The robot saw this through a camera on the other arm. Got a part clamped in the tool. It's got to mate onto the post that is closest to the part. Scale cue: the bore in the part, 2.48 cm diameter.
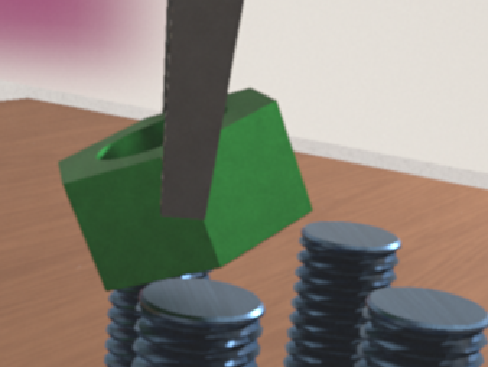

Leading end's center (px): (199, 237)
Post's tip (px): (201, 296)
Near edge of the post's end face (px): (200, 316)
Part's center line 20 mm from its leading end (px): (162, 134)
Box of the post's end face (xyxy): [142, 278, 260, 317]
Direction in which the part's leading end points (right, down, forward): [0.34, 0.89, 0.30]
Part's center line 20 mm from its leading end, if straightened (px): (210, 128)
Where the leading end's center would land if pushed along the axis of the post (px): (194, 292)
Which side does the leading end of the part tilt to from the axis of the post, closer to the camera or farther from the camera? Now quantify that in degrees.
Farther, 2 degrees
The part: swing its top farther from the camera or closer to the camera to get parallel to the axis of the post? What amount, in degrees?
Farther, 2 degrees
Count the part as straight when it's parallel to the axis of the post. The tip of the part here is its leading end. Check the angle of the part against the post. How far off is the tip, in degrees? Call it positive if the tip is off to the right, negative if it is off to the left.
+25°
